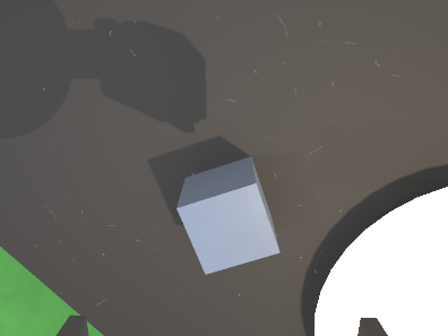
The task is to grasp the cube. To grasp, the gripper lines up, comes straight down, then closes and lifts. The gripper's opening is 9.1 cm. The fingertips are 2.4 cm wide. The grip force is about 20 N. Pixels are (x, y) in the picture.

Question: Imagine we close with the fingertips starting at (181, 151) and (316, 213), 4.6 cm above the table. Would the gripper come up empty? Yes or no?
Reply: Yes
